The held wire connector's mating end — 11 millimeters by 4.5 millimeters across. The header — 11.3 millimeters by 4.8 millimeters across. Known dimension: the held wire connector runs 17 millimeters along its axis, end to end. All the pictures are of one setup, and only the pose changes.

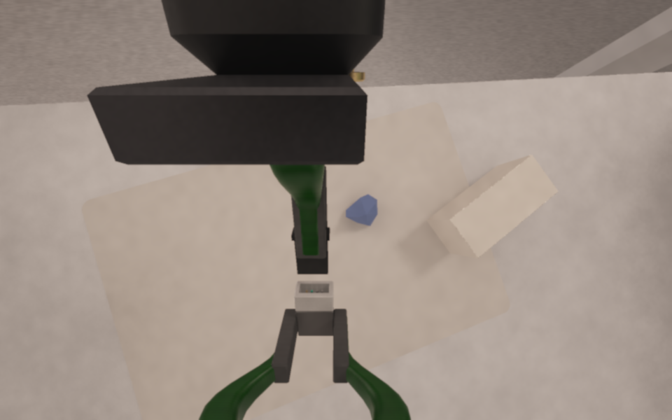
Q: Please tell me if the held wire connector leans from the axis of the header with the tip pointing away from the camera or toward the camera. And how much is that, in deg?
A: 0°
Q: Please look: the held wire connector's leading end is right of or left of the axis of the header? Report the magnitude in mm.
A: 0.0 mm
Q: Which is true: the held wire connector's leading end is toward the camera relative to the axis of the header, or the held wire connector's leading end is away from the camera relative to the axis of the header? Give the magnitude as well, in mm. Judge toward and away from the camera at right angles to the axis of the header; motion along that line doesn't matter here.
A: 0.0 mm
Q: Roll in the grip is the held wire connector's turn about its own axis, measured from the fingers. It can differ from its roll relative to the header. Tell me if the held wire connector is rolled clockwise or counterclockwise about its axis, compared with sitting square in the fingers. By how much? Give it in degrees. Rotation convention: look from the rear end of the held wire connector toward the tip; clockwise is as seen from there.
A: 0°
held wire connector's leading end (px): (313, 270)
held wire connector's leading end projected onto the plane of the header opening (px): (314, 288)

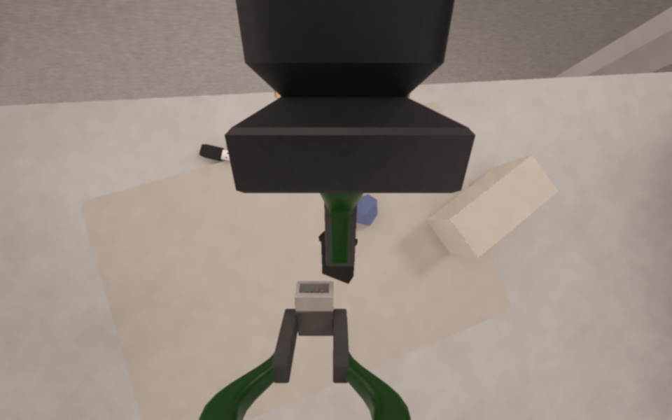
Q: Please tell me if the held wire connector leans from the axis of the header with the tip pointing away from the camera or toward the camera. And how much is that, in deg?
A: 0°
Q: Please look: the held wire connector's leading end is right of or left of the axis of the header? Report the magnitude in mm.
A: right, 9.1 mm
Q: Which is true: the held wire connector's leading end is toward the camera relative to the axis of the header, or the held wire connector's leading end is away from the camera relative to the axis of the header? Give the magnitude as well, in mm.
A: away, 0.1 mm
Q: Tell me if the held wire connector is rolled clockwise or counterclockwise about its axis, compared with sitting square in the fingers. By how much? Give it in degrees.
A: clockwise, 28°
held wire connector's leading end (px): (337, 275)
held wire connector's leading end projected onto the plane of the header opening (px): (337, 286)

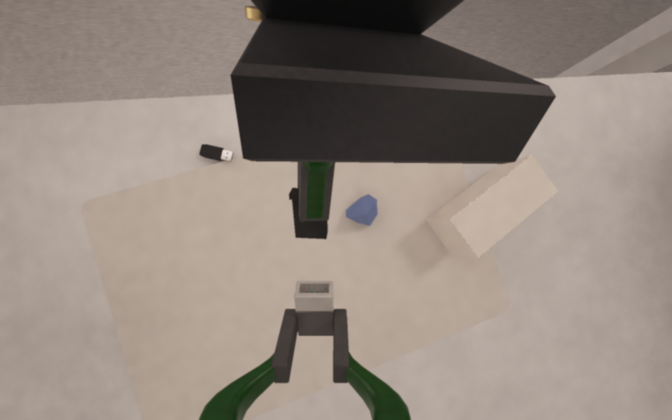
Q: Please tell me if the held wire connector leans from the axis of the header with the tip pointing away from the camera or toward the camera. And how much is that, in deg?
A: 0°
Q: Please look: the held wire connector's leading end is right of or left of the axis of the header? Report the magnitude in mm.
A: right, 0.3 mm
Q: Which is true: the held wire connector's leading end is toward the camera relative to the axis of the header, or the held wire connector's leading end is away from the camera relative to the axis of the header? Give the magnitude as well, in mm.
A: away, 4.2 mm
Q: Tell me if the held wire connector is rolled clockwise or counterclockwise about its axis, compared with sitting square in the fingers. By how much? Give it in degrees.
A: clockwise, 13°
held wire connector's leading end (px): (311, 235)
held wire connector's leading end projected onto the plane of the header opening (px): (314, 280)

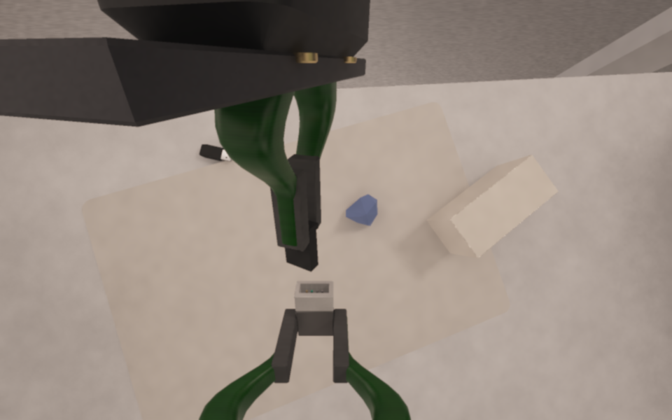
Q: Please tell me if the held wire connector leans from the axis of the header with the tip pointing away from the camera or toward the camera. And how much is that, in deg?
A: toward, 4°
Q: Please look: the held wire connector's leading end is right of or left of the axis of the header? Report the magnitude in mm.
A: left, 3.8 mm
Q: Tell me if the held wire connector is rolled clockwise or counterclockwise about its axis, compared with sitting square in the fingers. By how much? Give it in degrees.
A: clockwise, 15°
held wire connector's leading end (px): (302, 264)
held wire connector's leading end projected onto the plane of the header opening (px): (304, 288)

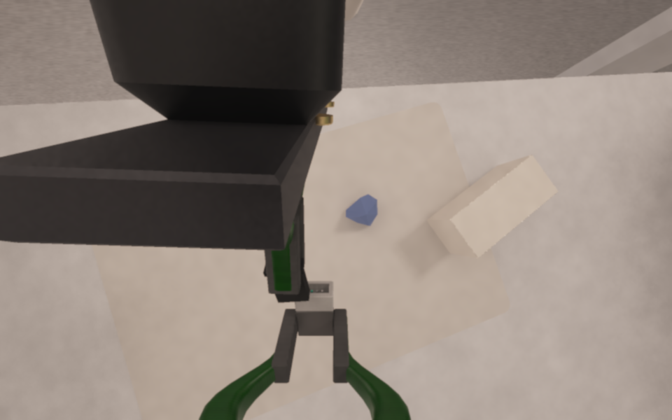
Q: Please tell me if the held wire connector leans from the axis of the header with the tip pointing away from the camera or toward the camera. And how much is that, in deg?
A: away, 7°
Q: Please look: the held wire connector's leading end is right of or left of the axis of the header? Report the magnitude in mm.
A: left, 7.5 mm
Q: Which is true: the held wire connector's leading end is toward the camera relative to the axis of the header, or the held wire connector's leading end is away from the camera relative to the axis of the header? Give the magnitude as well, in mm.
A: toward, 4.7 mm
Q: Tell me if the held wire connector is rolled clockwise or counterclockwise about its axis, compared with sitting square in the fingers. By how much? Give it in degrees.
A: clockwise, 1°
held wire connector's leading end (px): (294, 296)
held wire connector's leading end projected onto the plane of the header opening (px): (294, 300)

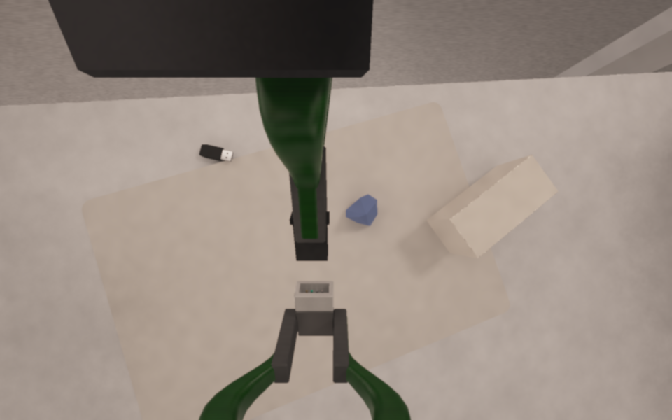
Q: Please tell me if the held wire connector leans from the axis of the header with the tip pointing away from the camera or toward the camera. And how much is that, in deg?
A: 0°
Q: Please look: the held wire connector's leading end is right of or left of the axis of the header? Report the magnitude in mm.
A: 0.0 mm
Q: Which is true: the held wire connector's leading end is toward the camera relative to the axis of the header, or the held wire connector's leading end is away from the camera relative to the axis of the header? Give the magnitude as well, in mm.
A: toward, 0.1 mm
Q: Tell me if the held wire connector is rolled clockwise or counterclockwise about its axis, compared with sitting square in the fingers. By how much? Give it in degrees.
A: 0°
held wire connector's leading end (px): (312, 257)
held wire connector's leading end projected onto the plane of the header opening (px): (314, 288)

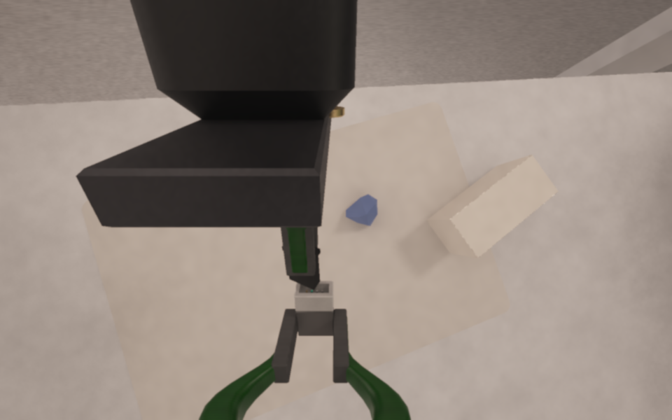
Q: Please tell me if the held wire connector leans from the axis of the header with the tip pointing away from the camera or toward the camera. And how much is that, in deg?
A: away, 6°
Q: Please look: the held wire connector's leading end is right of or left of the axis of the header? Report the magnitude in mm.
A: left, 3.4 mm
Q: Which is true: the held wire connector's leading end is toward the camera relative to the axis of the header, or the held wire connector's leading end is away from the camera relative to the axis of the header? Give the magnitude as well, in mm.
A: away, 1.5 mm
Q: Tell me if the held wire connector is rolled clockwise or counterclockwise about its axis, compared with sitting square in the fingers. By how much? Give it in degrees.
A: clockwise, 27°
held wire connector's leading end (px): (304, 280)
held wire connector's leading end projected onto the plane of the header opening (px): (305, 286)
